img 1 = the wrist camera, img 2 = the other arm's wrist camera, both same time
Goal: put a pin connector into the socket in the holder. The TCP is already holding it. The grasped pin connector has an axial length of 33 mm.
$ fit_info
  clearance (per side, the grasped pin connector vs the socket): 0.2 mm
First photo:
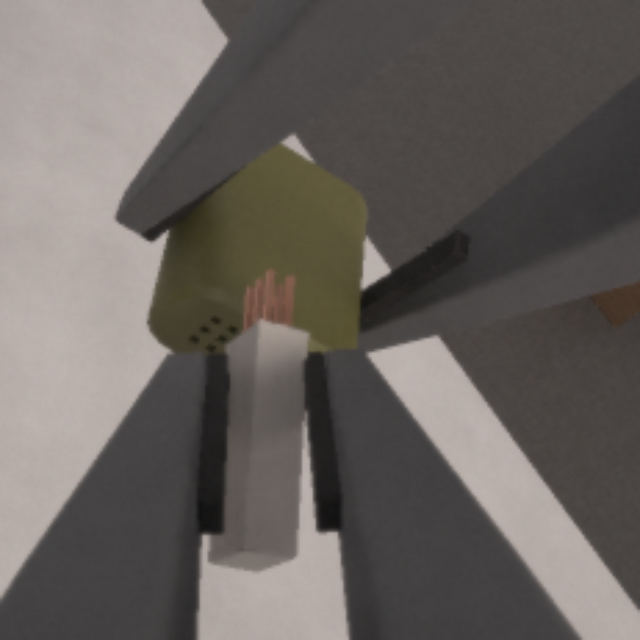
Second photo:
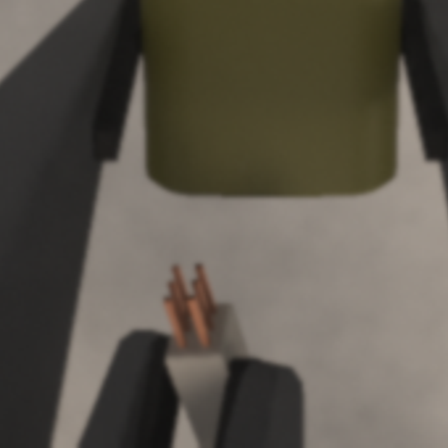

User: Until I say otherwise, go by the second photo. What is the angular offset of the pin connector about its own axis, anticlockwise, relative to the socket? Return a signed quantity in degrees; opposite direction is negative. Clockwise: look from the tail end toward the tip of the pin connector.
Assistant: 7
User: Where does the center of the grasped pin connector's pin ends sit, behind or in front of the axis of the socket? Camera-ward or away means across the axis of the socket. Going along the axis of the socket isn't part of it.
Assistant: In front
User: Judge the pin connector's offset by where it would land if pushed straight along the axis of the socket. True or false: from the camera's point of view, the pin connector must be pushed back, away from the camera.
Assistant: True
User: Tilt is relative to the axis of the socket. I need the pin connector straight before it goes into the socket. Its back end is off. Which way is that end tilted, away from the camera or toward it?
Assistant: Away from the camera.
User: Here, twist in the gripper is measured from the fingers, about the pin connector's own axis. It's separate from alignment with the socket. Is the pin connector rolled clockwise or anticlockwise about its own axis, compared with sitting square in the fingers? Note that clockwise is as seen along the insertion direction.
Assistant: Clockwise
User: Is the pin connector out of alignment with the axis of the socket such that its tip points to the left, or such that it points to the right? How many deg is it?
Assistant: Left, 12°
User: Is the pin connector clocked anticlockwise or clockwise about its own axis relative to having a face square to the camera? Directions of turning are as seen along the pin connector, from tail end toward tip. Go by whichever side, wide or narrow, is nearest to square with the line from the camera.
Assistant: Anticlockwise
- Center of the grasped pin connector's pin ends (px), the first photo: (270, 282)
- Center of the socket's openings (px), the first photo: (213, 335)
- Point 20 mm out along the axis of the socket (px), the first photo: (189, 461)
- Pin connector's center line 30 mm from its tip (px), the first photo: (253, 532)
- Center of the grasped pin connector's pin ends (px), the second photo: (183, 282)
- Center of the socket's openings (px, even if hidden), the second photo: (217, 175)
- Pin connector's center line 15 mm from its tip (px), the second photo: (216, 378)
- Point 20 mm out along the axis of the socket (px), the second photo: (220, 319)
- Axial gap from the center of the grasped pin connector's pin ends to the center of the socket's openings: 4.7 mm
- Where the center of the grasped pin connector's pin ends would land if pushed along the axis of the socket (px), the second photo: (182, 243)
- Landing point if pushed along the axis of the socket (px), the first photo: (274, 253)
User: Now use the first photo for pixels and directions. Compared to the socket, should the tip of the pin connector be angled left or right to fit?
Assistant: Right.
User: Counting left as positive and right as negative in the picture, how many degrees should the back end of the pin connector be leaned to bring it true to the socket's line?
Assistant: 5°
